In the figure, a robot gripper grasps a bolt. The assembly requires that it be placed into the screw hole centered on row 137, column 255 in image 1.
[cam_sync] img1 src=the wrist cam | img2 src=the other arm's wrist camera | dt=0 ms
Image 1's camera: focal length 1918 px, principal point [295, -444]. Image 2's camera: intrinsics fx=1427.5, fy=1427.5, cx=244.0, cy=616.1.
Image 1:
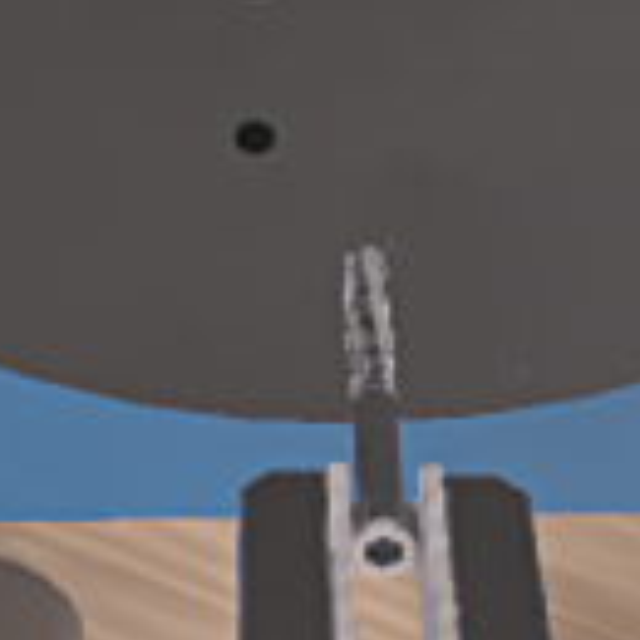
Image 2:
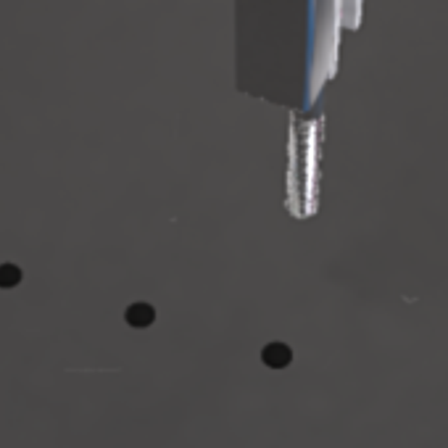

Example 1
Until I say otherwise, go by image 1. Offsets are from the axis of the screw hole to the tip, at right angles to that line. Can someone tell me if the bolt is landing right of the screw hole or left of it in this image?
It's landing right of it.
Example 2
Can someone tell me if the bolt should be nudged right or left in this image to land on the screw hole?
It should be nudged left.
